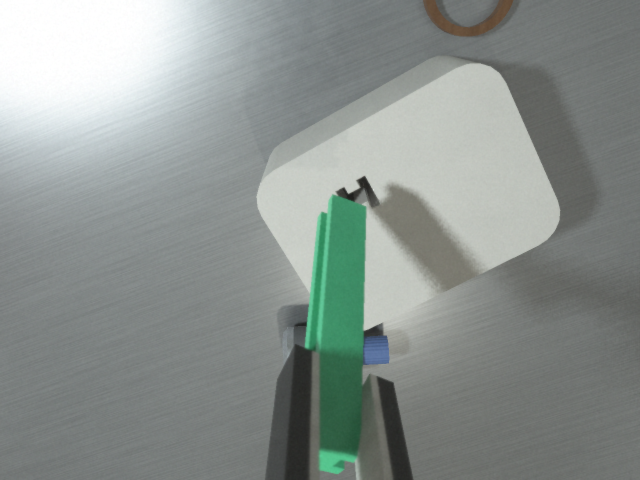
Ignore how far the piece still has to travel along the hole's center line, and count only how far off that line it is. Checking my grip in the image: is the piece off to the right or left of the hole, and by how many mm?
Left, 5.3 mm
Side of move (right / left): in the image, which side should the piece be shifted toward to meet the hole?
Right
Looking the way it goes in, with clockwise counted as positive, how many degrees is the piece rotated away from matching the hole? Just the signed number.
-36
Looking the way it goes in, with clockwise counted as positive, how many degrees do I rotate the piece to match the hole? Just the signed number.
+36
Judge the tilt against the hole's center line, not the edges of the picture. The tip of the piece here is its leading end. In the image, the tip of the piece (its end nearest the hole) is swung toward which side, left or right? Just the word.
right
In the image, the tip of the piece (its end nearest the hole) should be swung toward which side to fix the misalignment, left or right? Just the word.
left
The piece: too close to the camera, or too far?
Too close
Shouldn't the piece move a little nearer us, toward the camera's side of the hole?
No
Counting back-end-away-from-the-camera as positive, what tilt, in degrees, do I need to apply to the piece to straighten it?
-27 degrees
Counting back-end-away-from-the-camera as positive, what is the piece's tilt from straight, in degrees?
27 degrees
